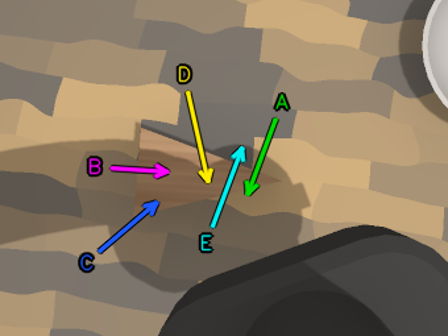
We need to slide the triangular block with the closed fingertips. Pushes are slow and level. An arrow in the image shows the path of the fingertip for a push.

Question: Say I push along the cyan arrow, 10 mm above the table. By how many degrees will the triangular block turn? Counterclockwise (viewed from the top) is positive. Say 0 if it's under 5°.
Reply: 40
